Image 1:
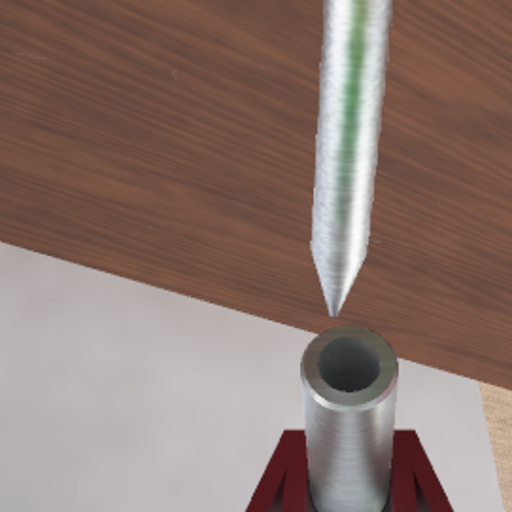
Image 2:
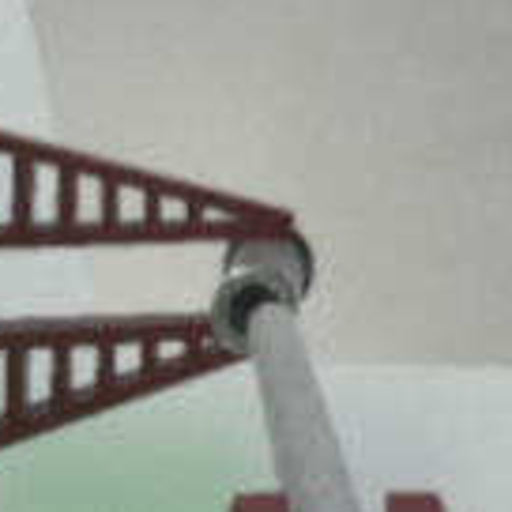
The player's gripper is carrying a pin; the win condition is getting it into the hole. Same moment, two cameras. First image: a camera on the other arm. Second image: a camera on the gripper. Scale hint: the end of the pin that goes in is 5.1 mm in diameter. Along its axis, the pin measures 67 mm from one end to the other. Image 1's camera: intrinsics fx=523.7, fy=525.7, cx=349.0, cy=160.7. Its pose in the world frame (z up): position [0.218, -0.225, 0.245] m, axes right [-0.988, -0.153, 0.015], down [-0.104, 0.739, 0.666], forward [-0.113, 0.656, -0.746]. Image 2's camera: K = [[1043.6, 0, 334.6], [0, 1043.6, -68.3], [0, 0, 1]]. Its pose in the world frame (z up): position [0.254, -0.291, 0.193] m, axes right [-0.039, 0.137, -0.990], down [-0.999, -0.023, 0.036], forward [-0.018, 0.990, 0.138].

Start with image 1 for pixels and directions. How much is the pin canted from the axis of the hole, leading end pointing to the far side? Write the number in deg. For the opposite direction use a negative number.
-8
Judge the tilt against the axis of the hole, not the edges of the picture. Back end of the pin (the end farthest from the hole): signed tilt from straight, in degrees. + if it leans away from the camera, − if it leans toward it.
8°
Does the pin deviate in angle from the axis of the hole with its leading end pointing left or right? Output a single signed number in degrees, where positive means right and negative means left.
-5
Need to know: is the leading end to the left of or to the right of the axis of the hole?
Left
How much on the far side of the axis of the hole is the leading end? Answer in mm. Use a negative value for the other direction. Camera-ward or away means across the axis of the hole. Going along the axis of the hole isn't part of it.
1.8
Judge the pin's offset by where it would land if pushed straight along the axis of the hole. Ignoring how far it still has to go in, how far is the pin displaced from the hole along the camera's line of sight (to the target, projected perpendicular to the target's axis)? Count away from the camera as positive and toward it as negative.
+1.8 mm
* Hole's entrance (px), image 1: (349, 362)
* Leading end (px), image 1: (333, 314)
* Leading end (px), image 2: (266, 307)
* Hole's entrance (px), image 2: (253, 311)
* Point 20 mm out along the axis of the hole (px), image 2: (237, 360)
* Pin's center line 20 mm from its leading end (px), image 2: (284, 374)
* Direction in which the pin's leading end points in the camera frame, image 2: [-0.15, 0.06, 0.99]
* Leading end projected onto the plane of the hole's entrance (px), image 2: (269, 297)
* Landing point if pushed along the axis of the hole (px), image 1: (334, 347)
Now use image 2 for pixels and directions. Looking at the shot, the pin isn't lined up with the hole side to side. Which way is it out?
Right
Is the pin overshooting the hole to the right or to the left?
right
